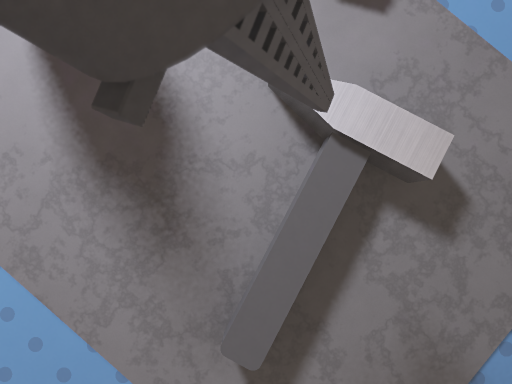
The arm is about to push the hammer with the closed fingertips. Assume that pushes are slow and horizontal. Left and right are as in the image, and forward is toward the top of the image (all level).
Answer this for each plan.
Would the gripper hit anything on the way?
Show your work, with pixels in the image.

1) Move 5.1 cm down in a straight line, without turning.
Path of the gripper's tip: (325, 102) to (306, 131)
Height above the table: 8.7 cm to 3.6 cm
Nothing is in the way.
Answer: No.
